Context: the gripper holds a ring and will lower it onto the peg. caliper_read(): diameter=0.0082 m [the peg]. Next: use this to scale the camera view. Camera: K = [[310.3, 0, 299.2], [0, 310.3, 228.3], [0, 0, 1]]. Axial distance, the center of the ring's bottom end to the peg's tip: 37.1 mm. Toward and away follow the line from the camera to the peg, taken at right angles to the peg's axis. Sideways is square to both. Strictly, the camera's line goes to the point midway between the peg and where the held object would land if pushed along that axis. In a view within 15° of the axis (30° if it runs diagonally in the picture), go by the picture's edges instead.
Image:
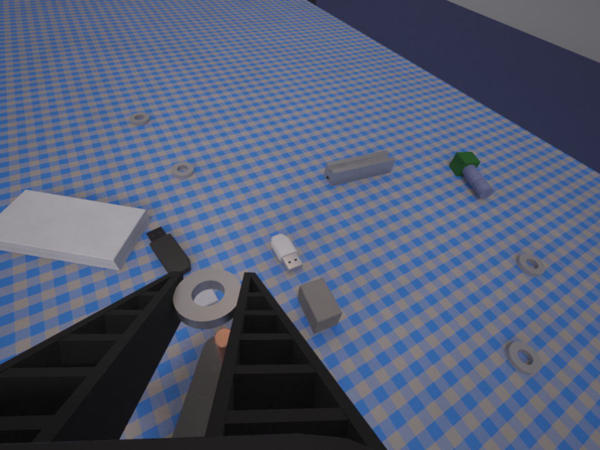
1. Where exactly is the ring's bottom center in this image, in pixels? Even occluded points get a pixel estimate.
[209, 301]

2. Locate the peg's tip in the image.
[223, 336]

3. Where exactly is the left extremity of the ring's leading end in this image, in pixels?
[176, 310]

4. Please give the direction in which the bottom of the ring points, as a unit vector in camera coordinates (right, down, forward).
[-0.08, 0.77, 0.64]

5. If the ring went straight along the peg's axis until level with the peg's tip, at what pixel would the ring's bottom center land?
[221, 343]

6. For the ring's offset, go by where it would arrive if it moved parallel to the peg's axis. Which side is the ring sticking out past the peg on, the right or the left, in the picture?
left

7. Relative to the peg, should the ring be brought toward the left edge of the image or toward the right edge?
It should be brought toward the right edge.

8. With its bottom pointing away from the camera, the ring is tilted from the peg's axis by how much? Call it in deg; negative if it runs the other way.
-10

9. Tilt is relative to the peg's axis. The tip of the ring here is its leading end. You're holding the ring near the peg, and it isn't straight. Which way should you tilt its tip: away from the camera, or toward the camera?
away

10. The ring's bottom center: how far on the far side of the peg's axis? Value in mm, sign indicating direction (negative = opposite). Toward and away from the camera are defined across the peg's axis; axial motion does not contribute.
-2.3

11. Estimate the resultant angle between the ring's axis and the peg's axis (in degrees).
10°
